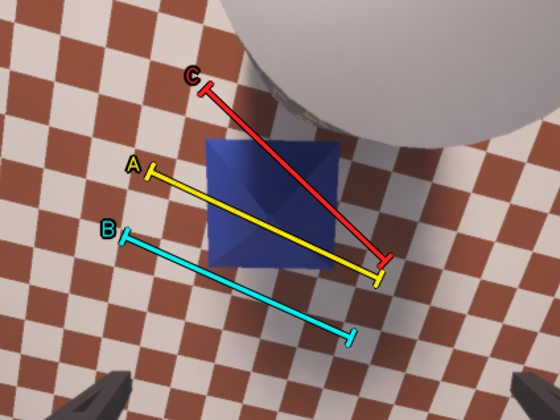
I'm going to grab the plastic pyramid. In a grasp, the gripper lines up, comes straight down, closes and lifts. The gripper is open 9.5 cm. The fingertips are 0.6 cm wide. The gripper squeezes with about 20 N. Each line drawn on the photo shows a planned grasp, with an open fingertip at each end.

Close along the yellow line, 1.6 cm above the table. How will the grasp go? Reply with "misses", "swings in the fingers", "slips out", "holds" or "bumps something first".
slips out
